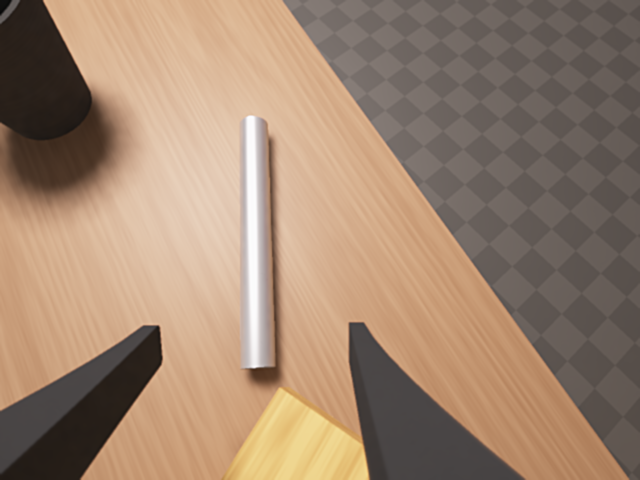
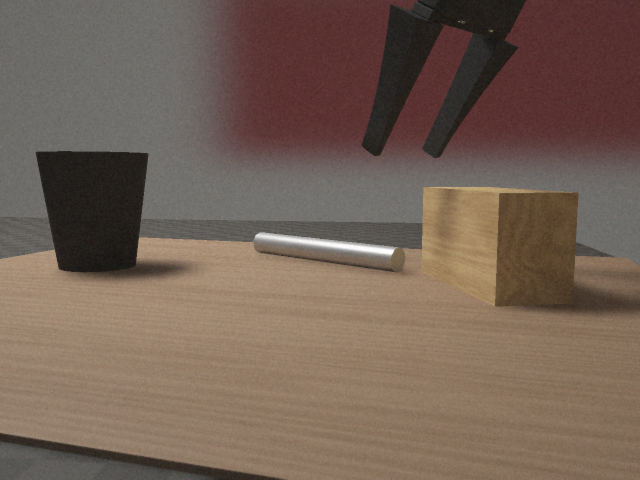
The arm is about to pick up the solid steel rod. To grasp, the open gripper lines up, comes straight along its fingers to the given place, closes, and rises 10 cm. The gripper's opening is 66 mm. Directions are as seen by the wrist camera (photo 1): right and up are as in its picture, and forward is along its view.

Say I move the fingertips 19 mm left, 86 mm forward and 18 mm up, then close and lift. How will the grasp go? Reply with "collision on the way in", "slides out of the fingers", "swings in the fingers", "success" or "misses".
success
